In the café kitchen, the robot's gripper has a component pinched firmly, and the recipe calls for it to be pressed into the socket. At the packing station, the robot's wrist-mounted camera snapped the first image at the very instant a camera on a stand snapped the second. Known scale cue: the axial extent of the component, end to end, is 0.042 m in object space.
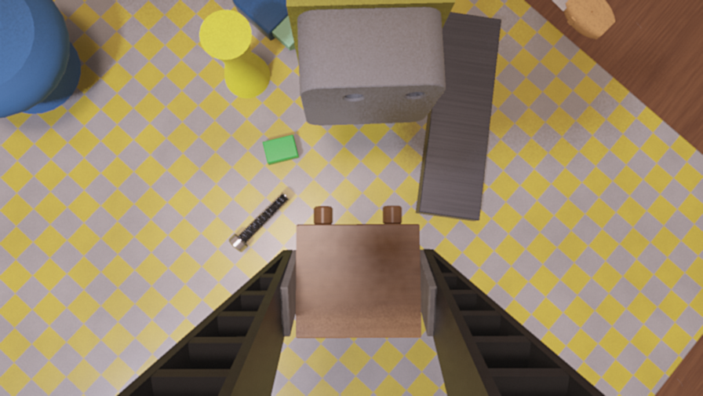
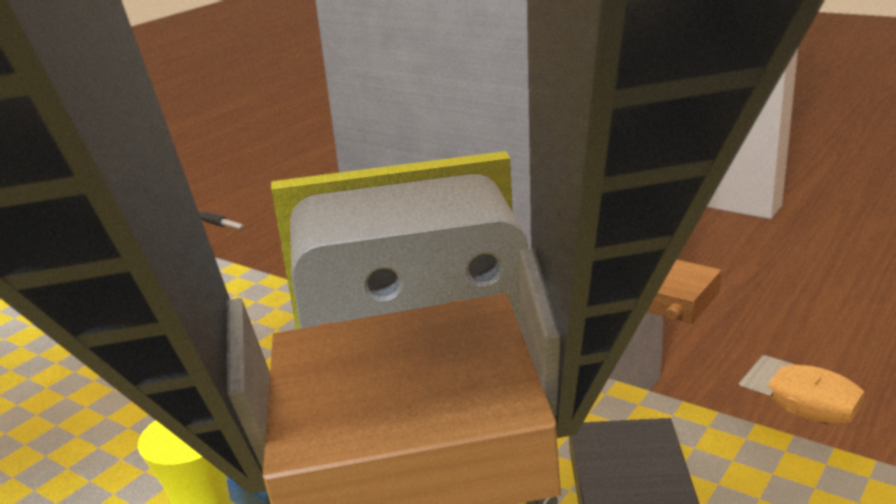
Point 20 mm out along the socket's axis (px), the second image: (449, 321)
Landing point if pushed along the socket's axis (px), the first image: (352, 84)
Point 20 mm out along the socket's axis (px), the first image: (387, 148)
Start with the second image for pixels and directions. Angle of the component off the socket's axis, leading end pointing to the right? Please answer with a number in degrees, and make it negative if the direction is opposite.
2
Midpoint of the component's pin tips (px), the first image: (357, 206)
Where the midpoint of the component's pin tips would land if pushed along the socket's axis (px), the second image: (371, 227)
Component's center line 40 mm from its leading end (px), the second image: (415, 476)
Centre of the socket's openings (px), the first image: (384, 96)
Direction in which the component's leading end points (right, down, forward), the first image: [-0.01, -1.00, 0.07]
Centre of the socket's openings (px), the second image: (434, 276)
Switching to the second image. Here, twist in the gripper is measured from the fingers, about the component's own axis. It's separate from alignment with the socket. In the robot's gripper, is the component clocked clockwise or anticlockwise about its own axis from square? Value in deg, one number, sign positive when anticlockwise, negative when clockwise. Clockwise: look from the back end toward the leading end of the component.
0
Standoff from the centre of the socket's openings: 42 mm
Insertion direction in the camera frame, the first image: [-0.04, -0.99, 0.09]
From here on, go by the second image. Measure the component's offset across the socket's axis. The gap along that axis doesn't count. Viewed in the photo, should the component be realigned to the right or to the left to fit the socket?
Right
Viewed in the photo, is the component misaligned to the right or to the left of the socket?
Left
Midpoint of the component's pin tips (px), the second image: (393, 325)
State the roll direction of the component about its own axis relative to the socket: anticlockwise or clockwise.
Anticlockwise
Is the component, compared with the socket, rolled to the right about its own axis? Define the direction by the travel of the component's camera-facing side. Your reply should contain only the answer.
No
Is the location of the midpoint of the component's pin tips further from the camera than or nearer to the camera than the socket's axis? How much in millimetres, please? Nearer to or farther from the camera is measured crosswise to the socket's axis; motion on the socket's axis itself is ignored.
Nearer, 16 mm
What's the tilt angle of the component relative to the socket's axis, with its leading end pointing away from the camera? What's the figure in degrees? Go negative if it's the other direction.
-1
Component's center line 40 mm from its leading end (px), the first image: (358, 326)
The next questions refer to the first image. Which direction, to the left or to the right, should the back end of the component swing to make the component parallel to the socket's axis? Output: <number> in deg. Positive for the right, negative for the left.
2
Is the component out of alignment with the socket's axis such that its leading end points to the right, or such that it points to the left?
Right
